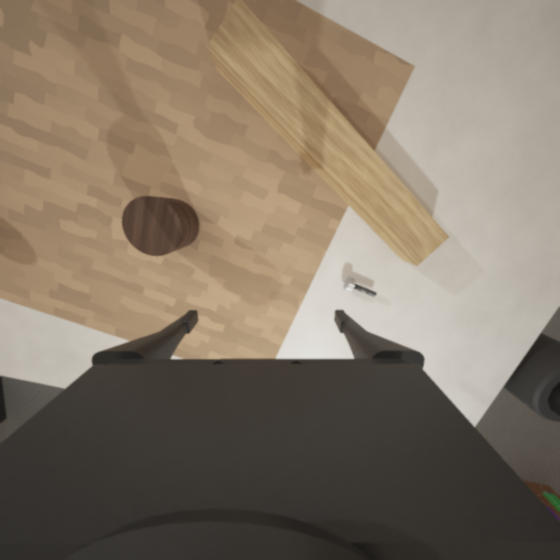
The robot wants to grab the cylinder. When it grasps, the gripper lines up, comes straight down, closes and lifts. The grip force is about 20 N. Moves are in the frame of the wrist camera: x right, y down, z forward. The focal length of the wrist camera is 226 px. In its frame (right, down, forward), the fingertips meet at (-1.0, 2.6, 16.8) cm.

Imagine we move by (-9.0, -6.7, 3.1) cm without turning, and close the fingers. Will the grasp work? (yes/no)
yes

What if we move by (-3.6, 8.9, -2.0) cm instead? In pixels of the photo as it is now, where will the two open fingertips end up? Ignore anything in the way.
(132, 456) and (286, 455)

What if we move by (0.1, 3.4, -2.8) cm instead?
(184, 376) and (346, 376)

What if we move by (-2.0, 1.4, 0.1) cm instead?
(171, 334) and (306, 334)

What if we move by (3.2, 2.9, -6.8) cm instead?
(213, 405) and (443, 404)

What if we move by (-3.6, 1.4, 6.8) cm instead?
(187, 319) and (284, 318)

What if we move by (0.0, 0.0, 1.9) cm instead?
(206, 312) and (328, 311)

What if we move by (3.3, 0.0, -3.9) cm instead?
(231, 326) and (409, 326)

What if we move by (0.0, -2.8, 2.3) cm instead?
(208, 277) and (327, 277)
